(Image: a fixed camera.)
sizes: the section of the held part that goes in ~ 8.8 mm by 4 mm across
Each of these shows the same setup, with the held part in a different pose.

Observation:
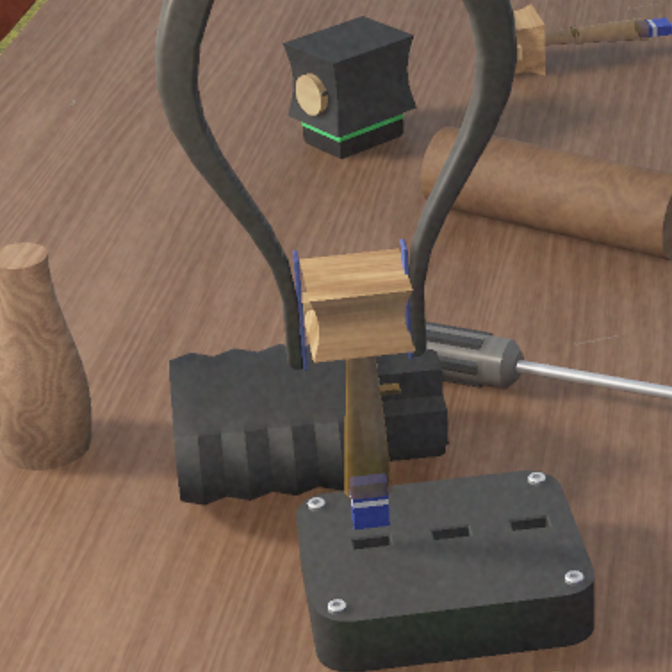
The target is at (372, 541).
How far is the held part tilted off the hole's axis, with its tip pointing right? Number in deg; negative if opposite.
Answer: 0
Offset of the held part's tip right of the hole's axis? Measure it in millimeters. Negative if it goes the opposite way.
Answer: 0.0
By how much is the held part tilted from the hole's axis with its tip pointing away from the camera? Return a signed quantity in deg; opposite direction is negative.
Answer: 0
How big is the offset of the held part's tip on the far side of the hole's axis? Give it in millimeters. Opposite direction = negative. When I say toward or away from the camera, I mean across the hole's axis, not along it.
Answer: 0.0
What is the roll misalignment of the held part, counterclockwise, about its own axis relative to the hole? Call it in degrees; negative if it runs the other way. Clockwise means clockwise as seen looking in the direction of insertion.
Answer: 0
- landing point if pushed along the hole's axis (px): (372, 541)

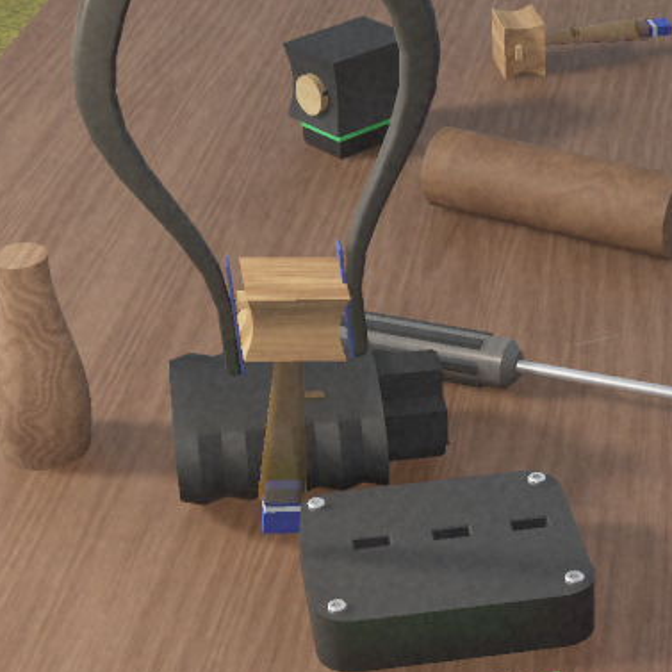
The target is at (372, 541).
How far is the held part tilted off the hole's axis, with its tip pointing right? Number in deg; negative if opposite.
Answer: -7
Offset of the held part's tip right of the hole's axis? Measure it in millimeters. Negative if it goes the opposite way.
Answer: -22.2
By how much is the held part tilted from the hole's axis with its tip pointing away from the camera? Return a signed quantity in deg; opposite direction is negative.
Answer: 0
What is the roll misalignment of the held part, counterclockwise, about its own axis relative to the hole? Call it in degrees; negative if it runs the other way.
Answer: 0
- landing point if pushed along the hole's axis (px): (281, 548)
